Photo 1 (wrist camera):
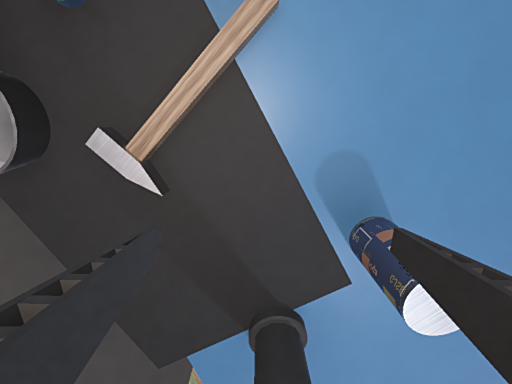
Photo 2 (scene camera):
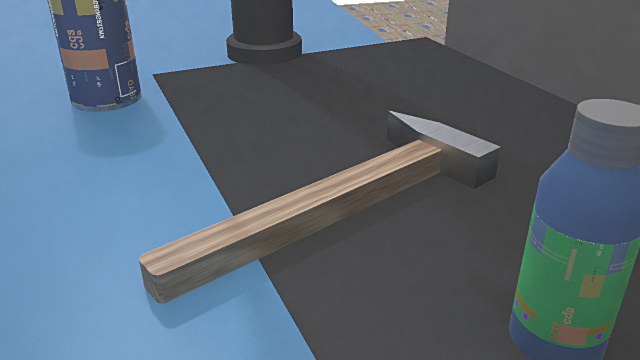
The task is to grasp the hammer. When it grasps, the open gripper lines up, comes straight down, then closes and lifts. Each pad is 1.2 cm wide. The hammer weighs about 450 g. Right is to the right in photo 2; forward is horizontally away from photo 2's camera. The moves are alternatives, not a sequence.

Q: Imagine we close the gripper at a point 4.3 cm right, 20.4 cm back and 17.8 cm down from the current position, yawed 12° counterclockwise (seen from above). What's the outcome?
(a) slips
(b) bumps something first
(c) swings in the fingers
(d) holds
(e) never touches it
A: e

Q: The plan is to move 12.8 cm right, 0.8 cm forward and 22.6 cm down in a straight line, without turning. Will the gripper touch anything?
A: Yes.

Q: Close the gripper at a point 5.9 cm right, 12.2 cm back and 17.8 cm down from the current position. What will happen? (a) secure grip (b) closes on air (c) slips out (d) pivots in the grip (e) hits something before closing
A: d

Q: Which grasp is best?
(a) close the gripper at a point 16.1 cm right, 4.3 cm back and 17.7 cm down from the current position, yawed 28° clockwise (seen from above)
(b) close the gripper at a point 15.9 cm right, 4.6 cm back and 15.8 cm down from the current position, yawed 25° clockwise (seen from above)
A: (a)

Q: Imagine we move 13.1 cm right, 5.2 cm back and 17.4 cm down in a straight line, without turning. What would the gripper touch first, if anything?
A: The hammer

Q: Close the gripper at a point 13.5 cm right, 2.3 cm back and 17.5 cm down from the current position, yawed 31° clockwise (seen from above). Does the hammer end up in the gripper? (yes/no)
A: no

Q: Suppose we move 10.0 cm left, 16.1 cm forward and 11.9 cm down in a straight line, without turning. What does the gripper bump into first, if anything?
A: The can

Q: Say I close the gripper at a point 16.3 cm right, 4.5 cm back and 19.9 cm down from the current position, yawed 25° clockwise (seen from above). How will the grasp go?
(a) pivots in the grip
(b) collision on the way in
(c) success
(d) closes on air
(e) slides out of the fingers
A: b

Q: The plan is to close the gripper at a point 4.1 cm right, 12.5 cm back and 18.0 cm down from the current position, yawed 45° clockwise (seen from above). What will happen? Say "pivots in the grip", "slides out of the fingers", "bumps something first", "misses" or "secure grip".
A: pivots in the grip

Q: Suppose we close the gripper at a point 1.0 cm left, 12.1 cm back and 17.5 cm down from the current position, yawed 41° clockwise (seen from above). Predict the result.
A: It swings in the fingers, since they grip too far from its center of mass.
